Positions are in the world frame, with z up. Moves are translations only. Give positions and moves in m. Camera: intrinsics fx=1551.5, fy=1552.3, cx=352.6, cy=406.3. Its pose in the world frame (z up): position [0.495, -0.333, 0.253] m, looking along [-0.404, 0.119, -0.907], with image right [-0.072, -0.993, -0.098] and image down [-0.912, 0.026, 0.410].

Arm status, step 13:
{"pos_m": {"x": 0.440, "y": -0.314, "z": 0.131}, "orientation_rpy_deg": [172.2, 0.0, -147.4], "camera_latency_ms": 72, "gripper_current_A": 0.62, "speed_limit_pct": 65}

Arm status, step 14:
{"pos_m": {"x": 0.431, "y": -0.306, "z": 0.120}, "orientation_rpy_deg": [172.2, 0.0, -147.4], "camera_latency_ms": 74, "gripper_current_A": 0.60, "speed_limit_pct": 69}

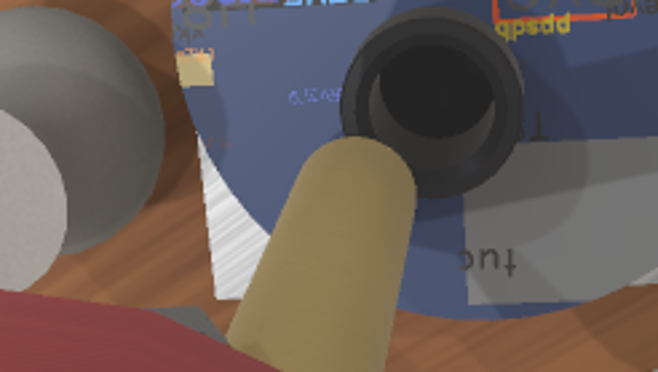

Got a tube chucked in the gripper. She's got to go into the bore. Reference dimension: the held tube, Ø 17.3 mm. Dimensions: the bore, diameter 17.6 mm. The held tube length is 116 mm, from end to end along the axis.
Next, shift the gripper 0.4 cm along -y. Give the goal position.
{"x": 0.431, "y": -0.310, "z": 0.120}

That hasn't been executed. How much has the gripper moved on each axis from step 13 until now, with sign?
{"x": -0.009, "y": 0.008, "z": -0.011}

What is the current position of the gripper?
{"x": 0.431, "y": -0.306, "z": 0.120}

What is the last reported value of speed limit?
69%
